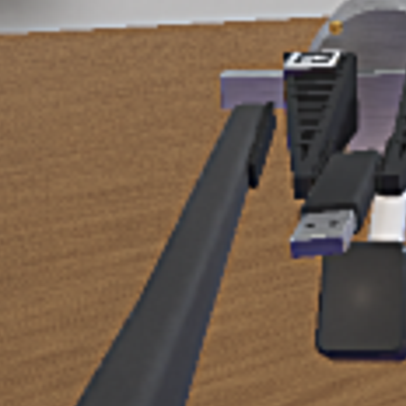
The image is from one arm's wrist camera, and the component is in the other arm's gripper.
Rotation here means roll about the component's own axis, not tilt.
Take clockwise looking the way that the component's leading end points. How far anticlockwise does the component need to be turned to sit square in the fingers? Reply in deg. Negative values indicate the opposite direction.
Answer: 7
